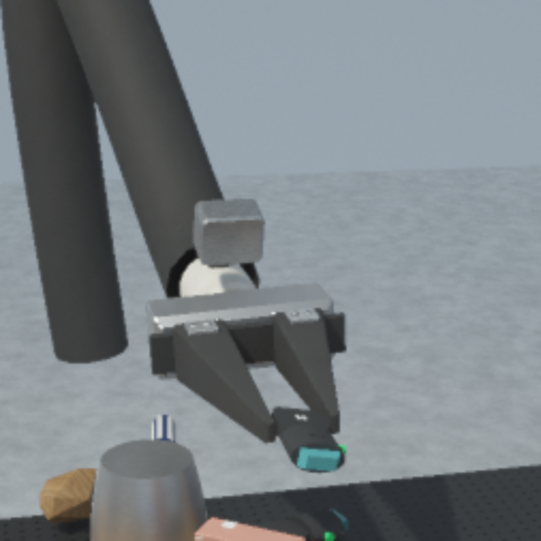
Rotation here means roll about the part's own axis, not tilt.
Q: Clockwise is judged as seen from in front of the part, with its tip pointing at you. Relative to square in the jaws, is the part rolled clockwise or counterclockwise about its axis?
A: clockwise

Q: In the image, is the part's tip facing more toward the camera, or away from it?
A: toward

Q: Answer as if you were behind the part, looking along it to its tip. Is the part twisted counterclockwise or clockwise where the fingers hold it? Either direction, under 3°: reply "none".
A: counterclockwise

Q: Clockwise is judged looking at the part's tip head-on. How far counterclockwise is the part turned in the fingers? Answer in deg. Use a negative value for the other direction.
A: -14
